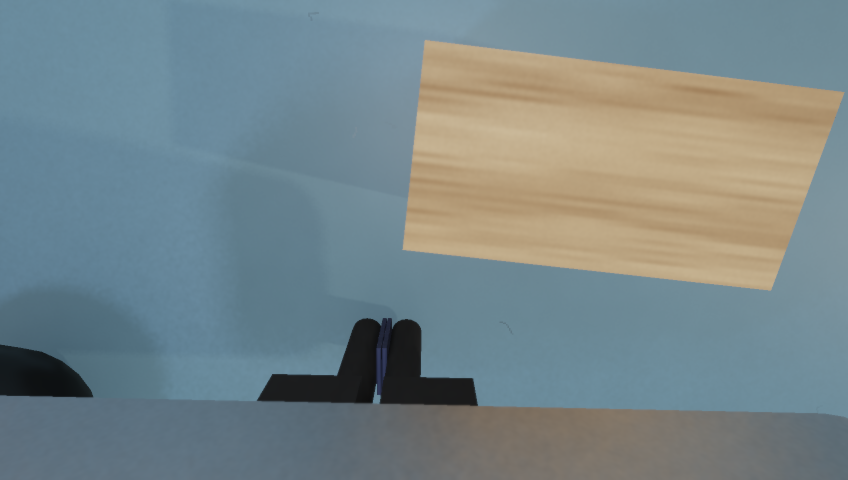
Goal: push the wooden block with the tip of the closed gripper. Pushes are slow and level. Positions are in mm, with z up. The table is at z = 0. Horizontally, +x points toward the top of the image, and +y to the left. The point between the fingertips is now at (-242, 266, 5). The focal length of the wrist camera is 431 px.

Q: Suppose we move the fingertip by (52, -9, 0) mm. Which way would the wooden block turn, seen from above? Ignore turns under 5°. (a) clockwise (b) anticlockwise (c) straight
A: a
